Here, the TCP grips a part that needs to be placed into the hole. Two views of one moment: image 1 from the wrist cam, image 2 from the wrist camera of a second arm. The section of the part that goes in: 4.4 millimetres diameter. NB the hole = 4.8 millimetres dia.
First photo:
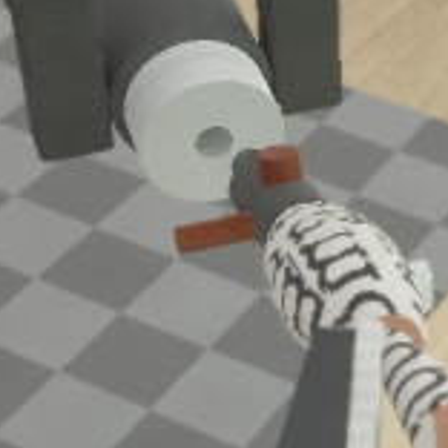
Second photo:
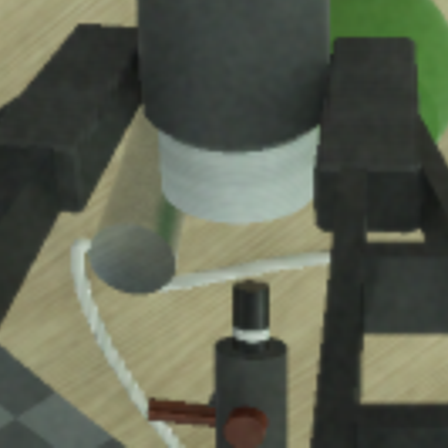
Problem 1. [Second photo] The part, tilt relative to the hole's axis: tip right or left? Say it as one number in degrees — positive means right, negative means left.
4
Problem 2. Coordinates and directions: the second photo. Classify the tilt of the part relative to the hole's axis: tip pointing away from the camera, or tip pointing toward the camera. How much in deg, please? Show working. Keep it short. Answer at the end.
Tip at (251, 285)
20 mm back along its center line: (251, 431)
If it were straight, that would be at (259, 405)
The difference has a component of 30.9 px toward the camera
At about 5.16 px/mm, that's 30.9 / 5.16 = 6.0 mm
Its back end leans asin(6.0 / 20) = 17° that way, so its tip points away from the camera
Answer: 17° away
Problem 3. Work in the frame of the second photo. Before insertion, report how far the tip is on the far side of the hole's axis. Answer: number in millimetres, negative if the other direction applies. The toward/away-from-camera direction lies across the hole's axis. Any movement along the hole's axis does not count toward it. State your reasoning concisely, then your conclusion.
The second photo: tip at (251, 285), hole at (240, 183)
The first photo: tip at (249, 165), hole at (214, 142)
Let g be the gap along the axis, d the offset away from the second photo's camera, and s the offset to the right in the second photo
s ≈ 0.6 mm
In the second photo it looks 12.6 mm out along the axis: 0.86 g - 0.5 d = 12.6
In the first photo it looks 4.1 mm out along the axis: 0.62 g + 0.71 d + 0.33 s = 4.1
Solving: g = 11.8 mm, d = -4.8 mm
Answer: -4.8
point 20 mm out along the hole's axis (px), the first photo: (260, 240)
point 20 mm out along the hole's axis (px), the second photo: (248, 314)
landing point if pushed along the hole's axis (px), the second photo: (246, 203)
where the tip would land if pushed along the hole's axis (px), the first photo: (222, 109)
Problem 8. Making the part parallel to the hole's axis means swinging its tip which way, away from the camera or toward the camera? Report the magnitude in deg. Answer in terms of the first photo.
17° toward
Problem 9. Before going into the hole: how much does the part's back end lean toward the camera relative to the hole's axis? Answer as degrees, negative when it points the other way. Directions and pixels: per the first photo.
17
